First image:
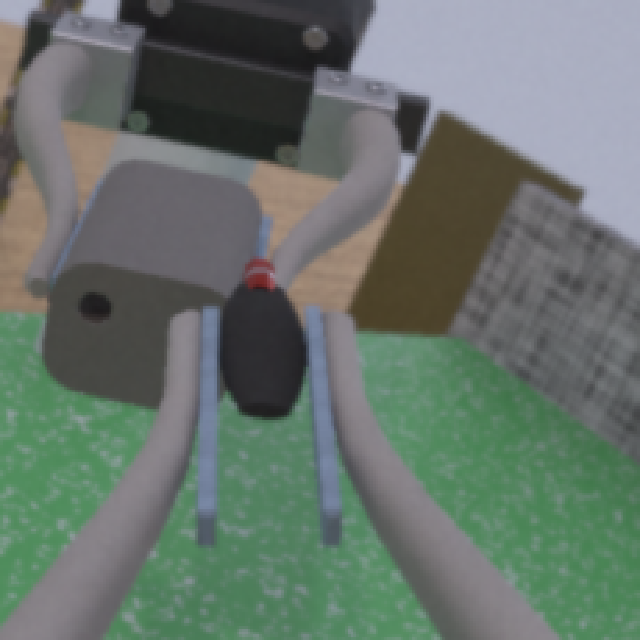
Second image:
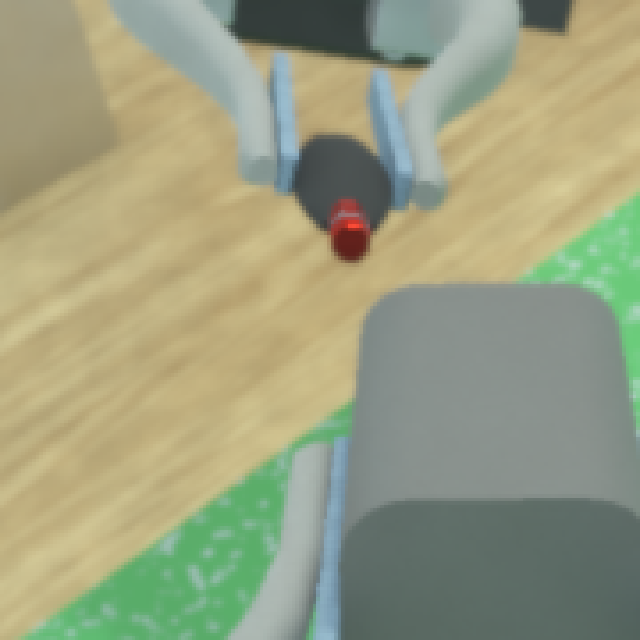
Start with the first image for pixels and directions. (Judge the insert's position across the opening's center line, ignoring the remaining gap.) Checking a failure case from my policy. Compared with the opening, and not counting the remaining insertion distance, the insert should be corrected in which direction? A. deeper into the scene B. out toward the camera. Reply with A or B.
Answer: A
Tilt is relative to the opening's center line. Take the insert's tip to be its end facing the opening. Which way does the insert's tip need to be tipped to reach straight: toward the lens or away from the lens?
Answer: Away from the lens, by 3°.
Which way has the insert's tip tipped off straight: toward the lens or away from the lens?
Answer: Toward the lens, by 3°.
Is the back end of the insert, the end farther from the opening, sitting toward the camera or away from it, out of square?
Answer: Away from it
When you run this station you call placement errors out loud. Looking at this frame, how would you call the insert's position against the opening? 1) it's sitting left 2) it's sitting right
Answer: 2
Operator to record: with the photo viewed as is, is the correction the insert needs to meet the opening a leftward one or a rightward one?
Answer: Leftward
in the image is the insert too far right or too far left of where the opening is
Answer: too far right
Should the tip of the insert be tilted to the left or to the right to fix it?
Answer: The tip should be tilted to the right.
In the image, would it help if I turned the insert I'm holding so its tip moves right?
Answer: Yes
